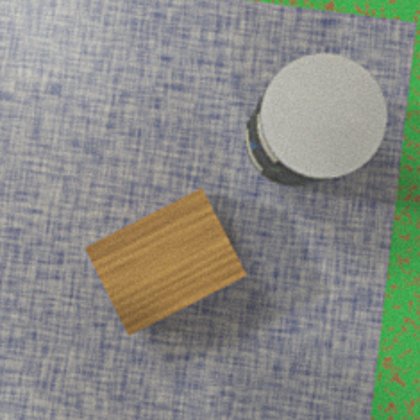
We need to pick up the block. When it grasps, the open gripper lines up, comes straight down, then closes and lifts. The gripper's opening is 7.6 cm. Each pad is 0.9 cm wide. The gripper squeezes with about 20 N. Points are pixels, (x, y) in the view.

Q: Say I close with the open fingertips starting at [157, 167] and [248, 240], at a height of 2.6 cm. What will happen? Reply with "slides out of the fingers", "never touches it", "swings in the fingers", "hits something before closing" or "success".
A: slides out of the fingers
